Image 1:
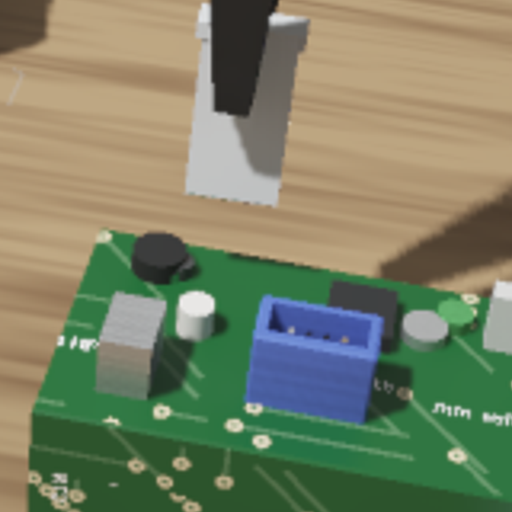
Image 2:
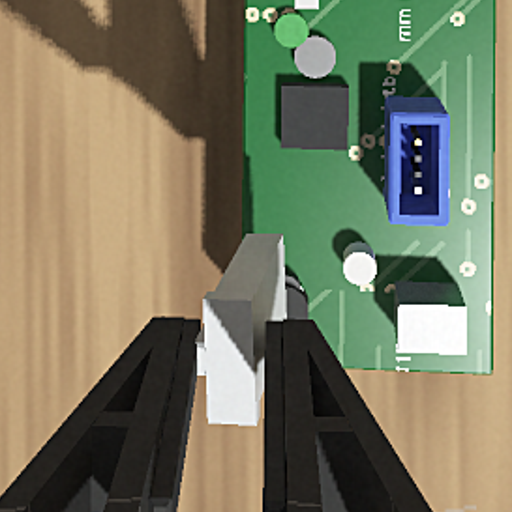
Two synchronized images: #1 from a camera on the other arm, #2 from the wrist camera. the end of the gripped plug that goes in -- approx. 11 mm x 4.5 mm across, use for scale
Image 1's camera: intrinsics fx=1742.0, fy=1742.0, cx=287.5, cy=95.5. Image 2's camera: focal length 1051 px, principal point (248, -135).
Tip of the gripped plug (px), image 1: (232, 192)
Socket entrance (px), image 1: (319, 325)
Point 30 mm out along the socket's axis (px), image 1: (356, 103)
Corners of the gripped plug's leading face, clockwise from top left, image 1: (189, 176), (279, 189), (276, 208), (184, 195)
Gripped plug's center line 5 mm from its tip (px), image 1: (236, 156)
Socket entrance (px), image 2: (419, 169)
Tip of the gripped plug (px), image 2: (267, 277)
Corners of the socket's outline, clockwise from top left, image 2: (400, 123), (439, 124), (438, 216), (399, 215)
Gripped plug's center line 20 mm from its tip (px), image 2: (235, 349)
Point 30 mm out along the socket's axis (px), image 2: (450, 256)
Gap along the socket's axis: 2 mm
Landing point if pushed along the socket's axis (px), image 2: (267, 272)
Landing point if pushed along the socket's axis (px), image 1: (230, 204)

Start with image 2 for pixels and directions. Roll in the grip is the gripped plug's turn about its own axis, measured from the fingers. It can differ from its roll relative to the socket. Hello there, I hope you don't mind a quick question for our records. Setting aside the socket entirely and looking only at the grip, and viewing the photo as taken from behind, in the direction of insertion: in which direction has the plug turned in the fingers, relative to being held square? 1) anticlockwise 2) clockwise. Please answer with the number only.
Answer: 1

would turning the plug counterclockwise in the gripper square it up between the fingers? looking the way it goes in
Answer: no

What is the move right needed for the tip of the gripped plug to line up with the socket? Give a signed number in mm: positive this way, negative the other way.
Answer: +20

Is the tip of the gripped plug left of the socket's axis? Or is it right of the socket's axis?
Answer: Left

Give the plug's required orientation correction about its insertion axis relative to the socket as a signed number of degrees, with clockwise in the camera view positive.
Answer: 3°

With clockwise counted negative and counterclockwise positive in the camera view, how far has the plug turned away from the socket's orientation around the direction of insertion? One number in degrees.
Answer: +3°

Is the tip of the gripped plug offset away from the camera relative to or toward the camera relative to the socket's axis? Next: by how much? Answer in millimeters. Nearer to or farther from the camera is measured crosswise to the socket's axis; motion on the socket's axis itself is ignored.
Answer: Away, 12 mm

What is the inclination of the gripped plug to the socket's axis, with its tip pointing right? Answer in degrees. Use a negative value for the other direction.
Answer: +7
